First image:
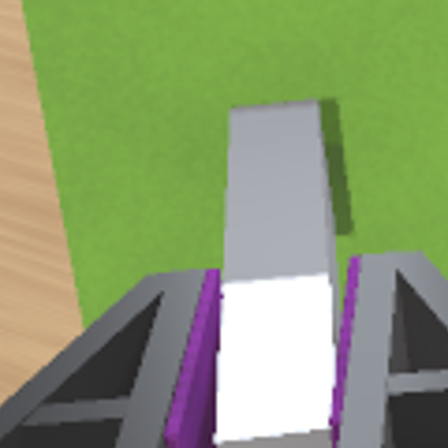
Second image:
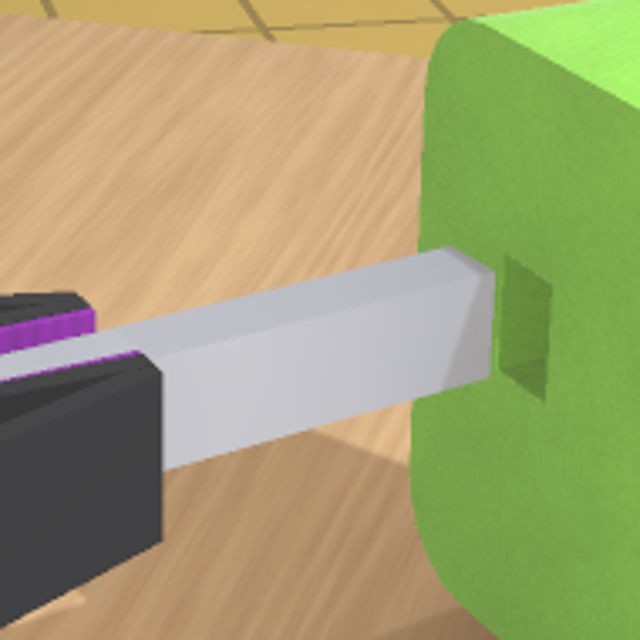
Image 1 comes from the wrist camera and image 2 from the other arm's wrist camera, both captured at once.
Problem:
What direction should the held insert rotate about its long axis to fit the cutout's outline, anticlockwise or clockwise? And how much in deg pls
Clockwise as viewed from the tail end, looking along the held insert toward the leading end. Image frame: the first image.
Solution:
0°

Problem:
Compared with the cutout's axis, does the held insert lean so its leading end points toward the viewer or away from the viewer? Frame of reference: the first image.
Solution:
Away

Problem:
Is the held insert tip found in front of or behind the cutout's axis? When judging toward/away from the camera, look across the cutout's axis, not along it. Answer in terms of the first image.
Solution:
In front

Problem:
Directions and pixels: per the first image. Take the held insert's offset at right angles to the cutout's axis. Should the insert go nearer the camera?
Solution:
No

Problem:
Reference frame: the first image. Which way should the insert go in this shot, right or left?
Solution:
It should go right.

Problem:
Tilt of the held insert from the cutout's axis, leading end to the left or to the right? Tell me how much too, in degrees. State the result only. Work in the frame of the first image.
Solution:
Left, 4°
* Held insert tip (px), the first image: (283, 165)
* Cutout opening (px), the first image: (294, 172)
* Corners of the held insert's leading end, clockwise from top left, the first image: (230, 108), (317, 98), (334, 222), (249, 232)
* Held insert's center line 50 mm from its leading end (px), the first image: (287, 428)
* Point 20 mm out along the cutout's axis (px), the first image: (276, 263)
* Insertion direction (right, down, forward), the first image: [-0.05, -0.42, 0.90]
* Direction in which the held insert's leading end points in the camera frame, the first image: [-0.14, -0.40, 0.90]
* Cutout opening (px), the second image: (523, 328)
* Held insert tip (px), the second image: (470, 311)
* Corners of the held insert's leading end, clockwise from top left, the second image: (451, 245), (495, 271), (489, 377), (445, 350)
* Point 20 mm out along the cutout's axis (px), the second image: (351, 368)
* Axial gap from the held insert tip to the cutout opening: 6.5 mm
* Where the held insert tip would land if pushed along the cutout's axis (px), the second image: (524, 299)
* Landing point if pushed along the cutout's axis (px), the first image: (288, 139)
